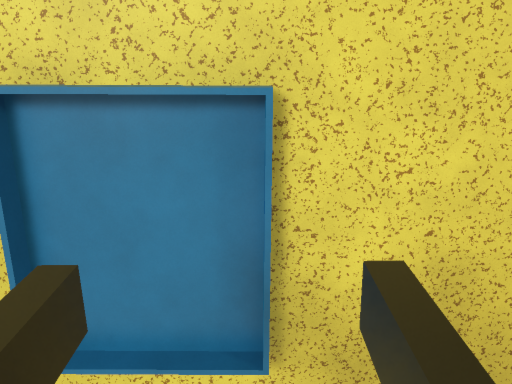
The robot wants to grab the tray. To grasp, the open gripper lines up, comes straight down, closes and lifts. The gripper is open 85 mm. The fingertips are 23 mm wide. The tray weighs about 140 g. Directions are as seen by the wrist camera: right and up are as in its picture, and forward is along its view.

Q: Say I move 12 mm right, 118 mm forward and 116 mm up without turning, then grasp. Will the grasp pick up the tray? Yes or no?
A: No
